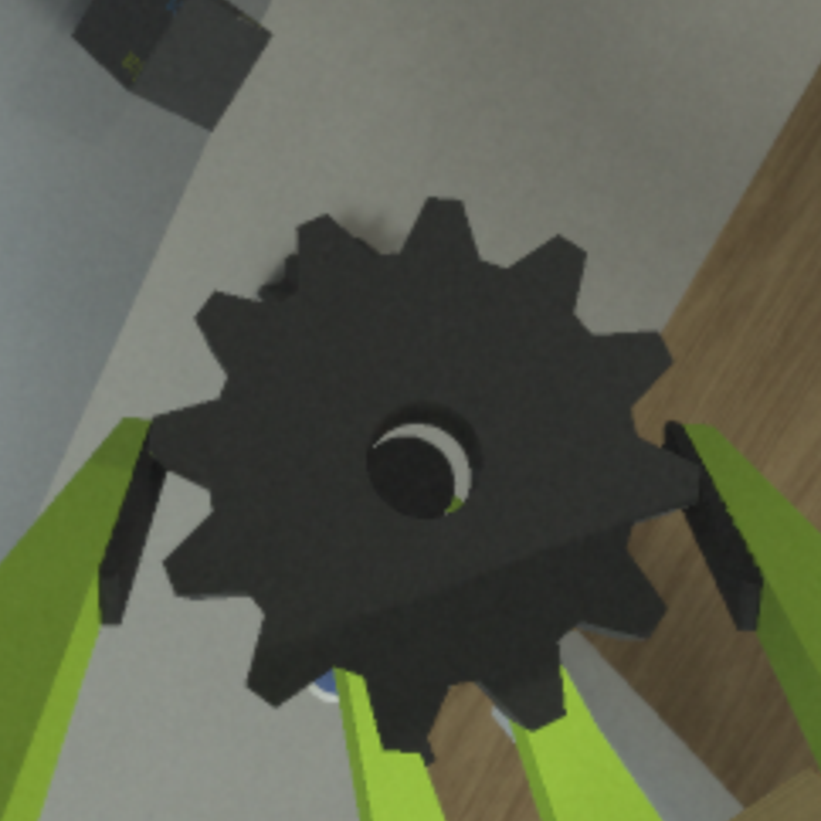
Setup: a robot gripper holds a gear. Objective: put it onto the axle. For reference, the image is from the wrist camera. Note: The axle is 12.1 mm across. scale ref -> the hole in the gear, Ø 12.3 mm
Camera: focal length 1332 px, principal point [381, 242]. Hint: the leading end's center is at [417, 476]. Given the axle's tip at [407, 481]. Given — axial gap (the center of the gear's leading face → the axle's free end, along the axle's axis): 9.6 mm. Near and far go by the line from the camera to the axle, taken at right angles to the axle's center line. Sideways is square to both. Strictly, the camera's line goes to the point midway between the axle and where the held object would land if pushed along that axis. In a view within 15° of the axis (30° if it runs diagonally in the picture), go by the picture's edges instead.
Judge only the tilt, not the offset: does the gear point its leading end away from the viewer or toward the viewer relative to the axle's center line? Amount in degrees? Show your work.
Leading end at [417, 476]
10 mm back along its center line: [421, 466]
If it were straight, that would be at [428, 449]
The difference has a component of 17.9 px toward the viewer
At about 8.65 px/mm, that's 17.9 / 8.65 = 2.1 mm
Its back end leans asin(2.1 / 10) = 12° that way, so its leading end points away from the viewer
So: 12° away
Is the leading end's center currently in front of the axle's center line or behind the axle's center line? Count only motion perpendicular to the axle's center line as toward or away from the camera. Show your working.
Leading end at [417, 476], axle at [407, 481]
Gap along the axis ≈ 9.6 mm
Pushed straight on, it lands at [407, 500]
Its miss has a component of 17.2 px toward the viewer
Scale that way ≈ 7.8 px/mm
Offset = 17.2 / 7.8 = 2.2 mm
So: In front
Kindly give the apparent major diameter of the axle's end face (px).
97
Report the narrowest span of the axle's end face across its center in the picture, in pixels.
92
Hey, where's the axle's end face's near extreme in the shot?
[389, 525]
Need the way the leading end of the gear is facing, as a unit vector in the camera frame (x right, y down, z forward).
[-0.02, 0.28, 0.96]
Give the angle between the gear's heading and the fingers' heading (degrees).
34
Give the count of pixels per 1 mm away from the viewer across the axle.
7.7
